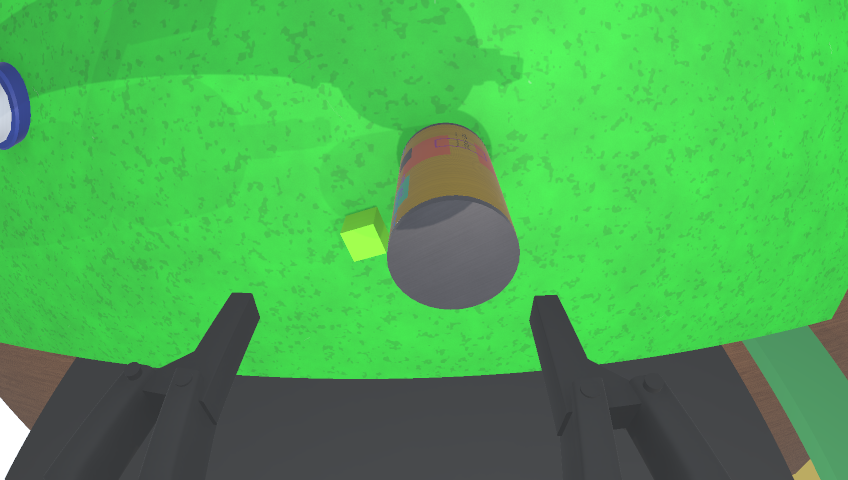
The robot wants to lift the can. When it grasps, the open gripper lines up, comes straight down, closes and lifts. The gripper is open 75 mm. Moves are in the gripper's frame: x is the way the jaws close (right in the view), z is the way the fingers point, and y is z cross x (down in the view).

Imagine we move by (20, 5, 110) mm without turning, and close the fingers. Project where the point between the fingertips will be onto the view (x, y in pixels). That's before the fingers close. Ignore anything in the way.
(448, 164)

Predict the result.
The fingers miss it, and close on air.
